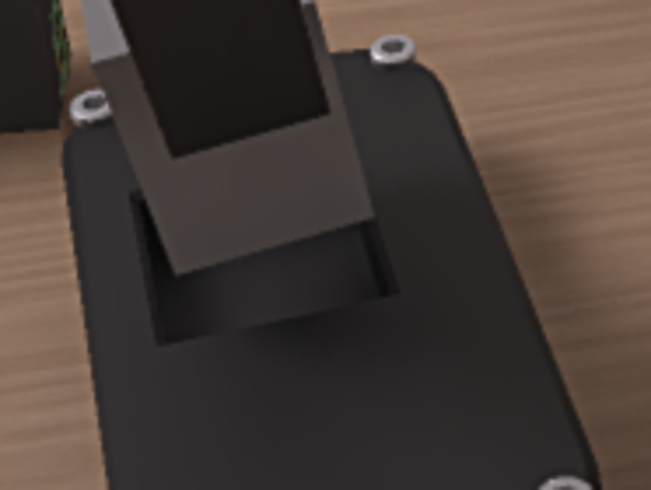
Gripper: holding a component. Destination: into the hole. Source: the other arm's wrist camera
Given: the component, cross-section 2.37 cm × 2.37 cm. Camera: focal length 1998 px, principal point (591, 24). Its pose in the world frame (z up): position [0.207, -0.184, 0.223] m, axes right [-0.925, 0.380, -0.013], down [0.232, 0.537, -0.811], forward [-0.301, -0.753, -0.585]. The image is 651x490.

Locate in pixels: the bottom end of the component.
(258, 173)

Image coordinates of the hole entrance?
(260, 241)

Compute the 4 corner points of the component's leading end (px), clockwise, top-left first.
(148, 131), (334, 79), (374, 217), (176, 275)

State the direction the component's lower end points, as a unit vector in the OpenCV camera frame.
[0.10, 0.70, 0.71]

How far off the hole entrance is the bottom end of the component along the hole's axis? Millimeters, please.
10.7 mm

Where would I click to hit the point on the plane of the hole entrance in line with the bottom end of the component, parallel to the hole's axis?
(268, 239)

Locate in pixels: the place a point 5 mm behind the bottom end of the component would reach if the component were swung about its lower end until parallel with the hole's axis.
(253, 140)

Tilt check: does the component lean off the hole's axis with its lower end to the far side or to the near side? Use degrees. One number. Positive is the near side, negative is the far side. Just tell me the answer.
-8

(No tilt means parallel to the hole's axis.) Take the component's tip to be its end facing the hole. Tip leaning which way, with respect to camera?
Away from the camera.

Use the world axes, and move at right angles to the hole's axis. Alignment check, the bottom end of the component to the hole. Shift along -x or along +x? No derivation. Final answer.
+x

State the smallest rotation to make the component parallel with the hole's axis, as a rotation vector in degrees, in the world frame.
[7, -8, 0]

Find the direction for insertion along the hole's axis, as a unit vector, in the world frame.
[0.00, 0.00, -1.00]

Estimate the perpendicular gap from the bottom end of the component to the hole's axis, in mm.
1.0
